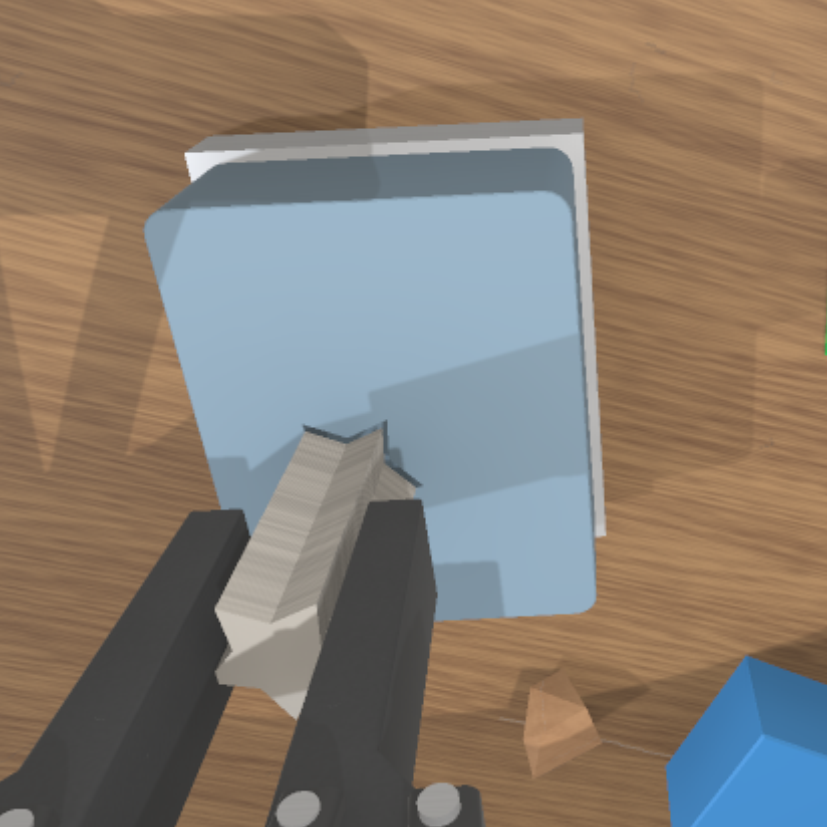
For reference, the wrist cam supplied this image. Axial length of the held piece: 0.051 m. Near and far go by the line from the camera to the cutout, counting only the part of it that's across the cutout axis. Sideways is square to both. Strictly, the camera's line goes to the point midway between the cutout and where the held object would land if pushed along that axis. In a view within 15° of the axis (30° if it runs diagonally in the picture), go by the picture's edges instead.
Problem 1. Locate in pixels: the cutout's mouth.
(354, 471)
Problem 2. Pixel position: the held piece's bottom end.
(352, 474)
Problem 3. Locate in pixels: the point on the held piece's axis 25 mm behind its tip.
(322, 551)
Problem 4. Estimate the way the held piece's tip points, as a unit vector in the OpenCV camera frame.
[-0.03, -0.47, 0.88]
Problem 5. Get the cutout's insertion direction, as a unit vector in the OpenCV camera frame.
[-0.03, -0.47, 0.88]
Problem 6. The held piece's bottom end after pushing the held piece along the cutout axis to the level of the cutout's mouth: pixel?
(353, 471)
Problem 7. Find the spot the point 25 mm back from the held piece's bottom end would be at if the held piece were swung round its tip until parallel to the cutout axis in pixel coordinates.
(323, 551)
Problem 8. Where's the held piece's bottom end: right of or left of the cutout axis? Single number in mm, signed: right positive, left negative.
0
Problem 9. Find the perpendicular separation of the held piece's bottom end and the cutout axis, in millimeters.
0 mm
